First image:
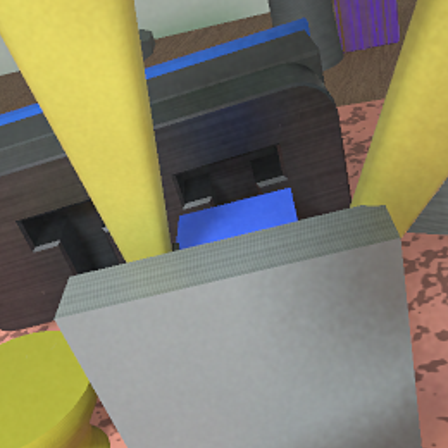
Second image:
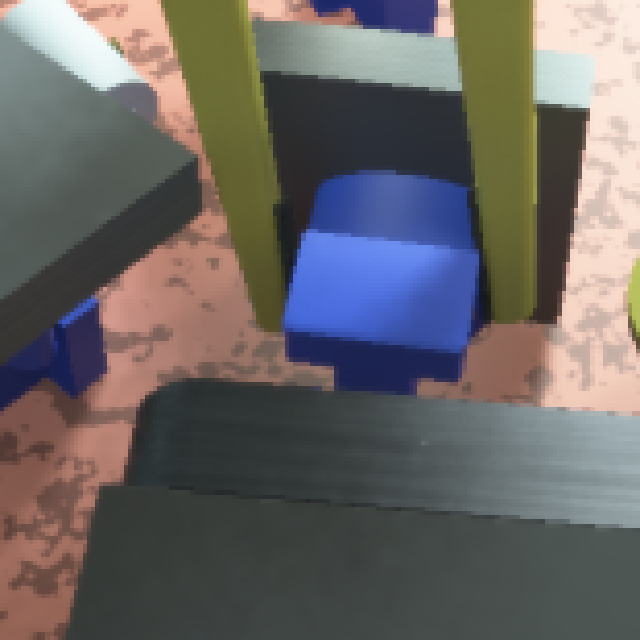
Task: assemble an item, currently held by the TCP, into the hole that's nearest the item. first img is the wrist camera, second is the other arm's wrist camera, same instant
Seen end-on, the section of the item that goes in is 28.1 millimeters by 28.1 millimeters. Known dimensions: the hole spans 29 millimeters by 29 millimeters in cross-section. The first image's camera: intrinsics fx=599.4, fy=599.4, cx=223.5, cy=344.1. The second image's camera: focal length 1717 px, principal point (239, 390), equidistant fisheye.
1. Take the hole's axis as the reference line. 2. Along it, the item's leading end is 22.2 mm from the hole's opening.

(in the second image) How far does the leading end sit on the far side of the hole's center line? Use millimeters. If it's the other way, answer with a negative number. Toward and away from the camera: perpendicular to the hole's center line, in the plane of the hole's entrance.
0.1
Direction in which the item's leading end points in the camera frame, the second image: [-0.20, 0.78, -0.59]
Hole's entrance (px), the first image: (238, 208)
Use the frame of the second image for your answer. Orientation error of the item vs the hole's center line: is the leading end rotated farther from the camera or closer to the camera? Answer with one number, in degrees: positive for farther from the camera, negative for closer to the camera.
1
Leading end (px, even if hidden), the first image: (247, 247)
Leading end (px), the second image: (371, 395)
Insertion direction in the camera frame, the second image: [-0.14, 0.78, -0.62]
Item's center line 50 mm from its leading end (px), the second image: (414, 173)
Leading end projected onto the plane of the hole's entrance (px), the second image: (357, 511)
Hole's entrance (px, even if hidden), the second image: (359, 511)
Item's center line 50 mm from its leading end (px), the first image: (256, 376)
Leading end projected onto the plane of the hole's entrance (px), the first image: (240, 208)
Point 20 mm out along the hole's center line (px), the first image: (245, 243)
